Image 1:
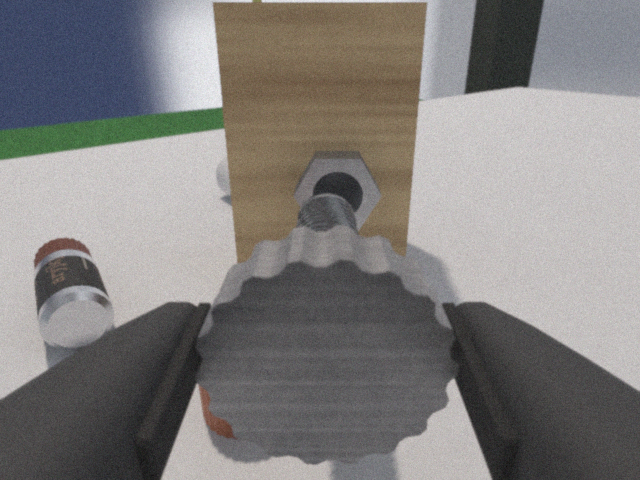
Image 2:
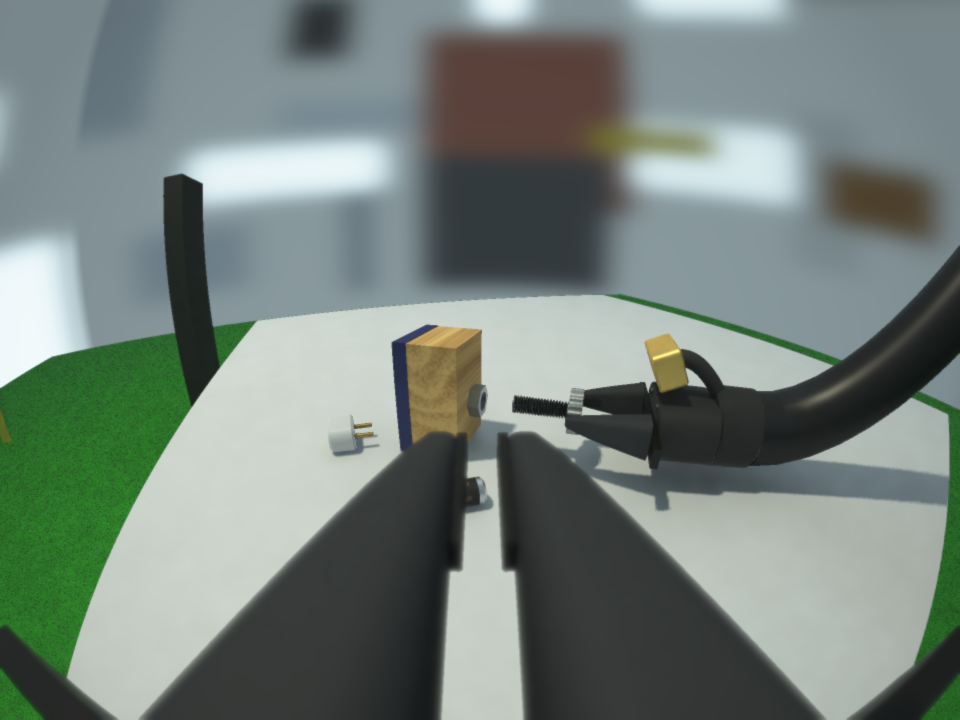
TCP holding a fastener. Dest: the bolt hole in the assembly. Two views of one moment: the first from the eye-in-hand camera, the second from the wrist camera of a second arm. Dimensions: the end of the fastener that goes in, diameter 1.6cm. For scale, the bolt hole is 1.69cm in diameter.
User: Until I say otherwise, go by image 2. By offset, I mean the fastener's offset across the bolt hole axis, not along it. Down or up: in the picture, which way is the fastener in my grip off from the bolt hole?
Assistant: up

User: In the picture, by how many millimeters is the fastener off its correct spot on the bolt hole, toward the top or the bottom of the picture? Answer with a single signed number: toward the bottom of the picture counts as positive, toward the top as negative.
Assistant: -2 mm

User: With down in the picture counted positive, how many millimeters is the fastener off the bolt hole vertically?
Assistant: -2 mm

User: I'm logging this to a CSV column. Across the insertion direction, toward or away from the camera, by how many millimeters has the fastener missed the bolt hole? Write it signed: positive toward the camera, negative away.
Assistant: 5
